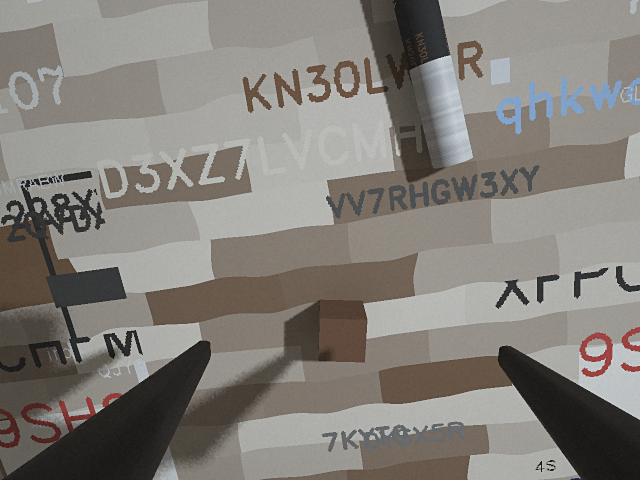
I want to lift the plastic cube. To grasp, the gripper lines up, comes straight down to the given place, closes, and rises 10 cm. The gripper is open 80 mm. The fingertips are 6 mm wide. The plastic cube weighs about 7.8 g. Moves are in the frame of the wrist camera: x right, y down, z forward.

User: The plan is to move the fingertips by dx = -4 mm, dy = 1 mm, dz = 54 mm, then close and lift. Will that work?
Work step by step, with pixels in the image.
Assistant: Open fingertips: [237, 315] and [429, 318]
Their height above the table: 25 mm
Way in: clear.
Between the pads: nothing. They close 4 mm short of it.
Answer: No

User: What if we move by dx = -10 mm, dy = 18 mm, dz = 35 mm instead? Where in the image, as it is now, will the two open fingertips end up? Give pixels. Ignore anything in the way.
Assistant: [210, 372] and [426, 376]

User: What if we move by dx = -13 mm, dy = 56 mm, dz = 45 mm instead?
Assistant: [209, 458] and [412, 461]
